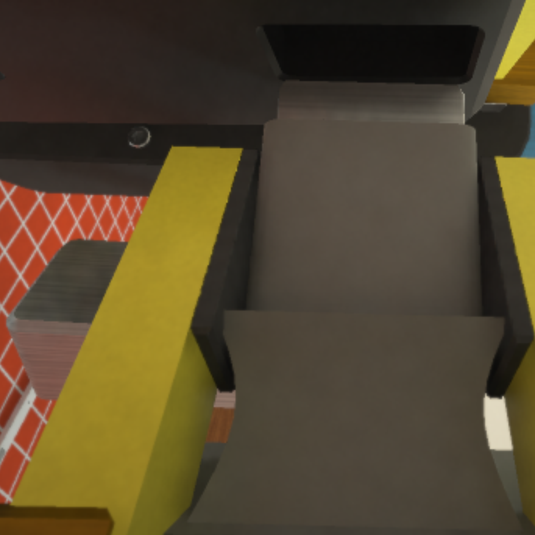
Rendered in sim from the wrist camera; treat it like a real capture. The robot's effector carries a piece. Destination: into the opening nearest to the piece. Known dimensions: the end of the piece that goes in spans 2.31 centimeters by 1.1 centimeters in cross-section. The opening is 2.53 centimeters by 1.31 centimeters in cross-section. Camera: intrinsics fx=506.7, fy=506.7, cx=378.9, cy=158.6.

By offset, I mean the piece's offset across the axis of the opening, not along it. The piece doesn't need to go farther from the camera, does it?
No, it doesn't.
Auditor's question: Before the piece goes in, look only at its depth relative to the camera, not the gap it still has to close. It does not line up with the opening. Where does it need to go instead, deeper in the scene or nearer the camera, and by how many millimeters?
Nearer the camera, 5.8 mm
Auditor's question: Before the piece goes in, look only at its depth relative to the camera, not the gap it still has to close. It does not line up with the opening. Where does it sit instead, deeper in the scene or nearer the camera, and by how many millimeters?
Deeper in the scene, 5.8 mm
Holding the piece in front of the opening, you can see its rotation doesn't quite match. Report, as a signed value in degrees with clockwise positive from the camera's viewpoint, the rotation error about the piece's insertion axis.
+2 degrees
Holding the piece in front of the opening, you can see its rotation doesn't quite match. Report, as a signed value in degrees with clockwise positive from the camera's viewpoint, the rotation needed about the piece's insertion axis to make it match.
-2 degrees
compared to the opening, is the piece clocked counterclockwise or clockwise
clockwise
